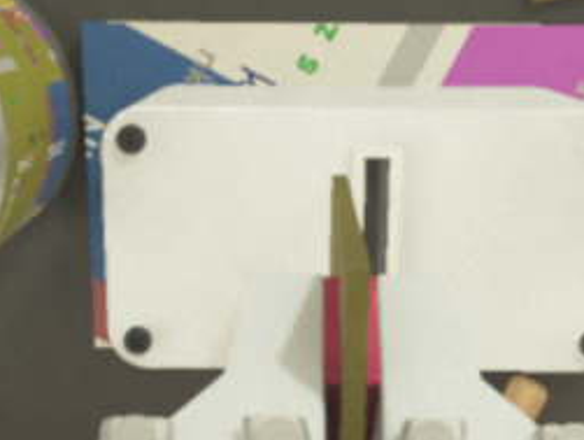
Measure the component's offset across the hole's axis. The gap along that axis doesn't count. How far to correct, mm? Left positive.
-7 mm

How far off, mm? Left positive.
7 mm

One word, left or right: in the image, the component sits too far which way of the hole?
left
